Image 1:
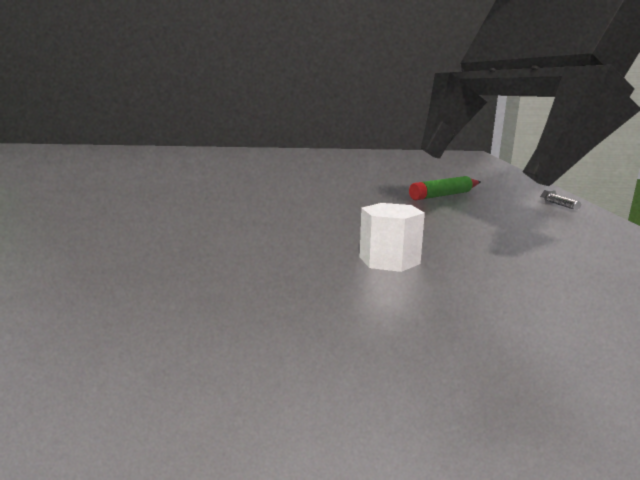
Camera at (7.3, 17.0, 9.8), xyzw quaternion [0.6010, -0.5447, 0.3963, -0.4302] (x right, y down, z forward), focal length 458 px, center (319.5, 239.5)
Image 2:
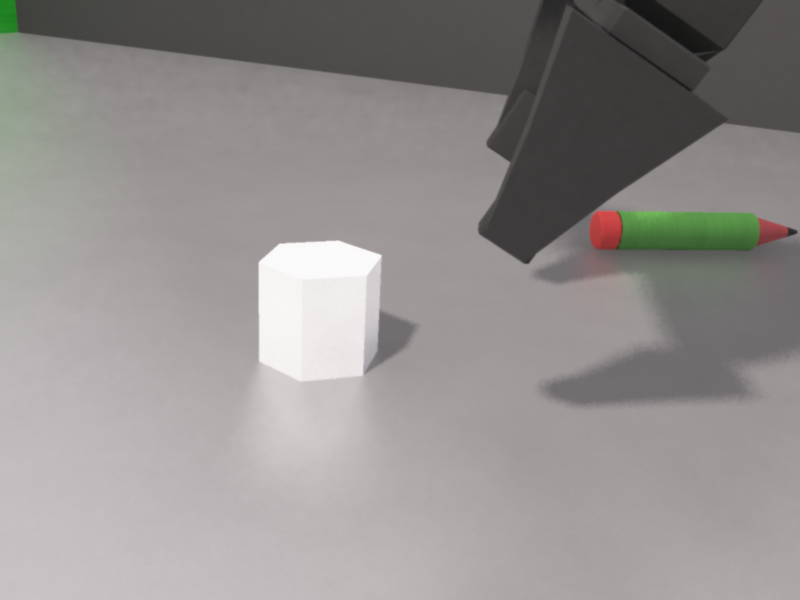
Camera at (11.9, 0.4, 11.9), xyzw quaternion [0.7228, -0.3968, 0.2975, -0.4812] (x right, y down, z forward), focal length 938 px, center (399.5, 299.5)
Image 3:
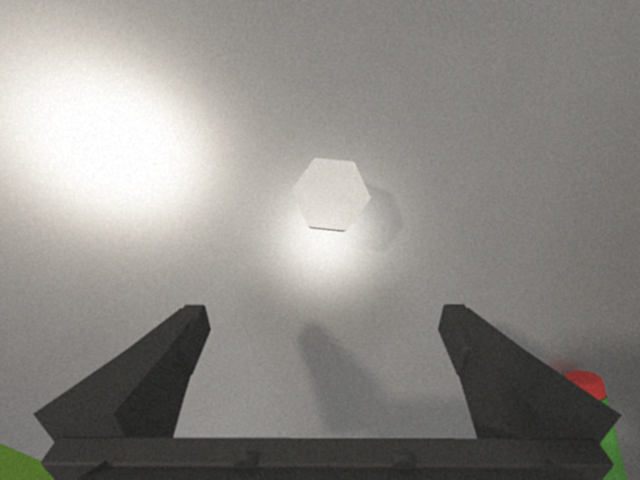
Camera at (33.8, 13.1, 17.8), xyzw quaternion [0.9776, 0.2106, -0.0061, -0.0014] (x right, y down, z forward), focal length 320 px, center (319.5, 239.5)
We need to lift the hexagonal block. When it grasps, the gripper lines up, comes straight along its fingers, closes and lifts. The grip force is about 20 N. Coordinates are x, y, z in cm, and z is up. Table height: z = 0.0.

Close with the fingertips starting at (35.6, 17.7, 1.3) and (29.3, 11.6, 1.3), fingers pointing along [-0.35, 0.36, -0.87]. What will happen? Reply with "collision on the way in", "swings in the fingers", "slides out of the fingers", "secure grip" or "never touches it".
secure grip
